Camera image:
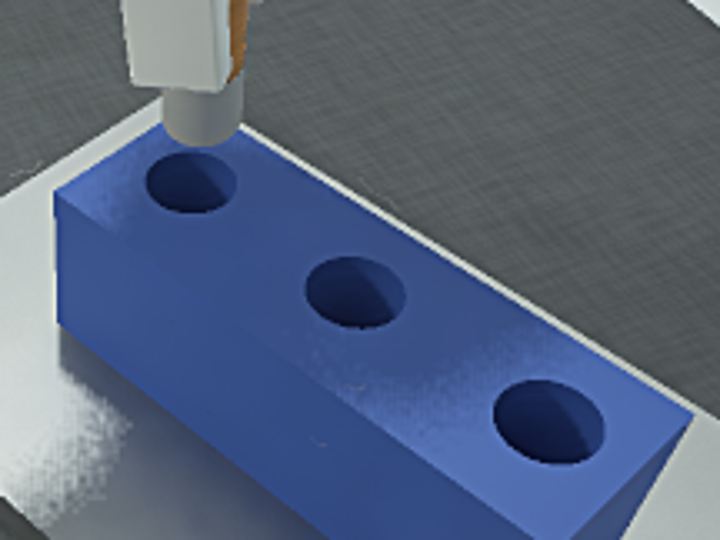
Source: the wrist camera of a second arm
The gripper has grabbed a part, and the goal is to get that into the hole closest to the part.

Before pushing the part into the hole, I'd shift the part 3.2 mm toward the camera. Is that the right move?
Not yet. Tilt the part's rear end 3° right and 12° away from the camera, pivoting on its bottom. Then make that move, and guide it straight in.
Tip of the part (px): x=201, y=116
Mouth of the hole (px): x=190, y=182
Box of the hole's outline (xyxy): [145, 151, 237, 213]
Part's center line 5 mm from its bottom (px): x=201, y=97
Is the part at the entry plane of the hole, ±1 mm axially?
No
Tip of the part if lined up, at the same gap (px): x=195, y=127
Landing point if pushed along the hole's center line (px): x=197, y=171
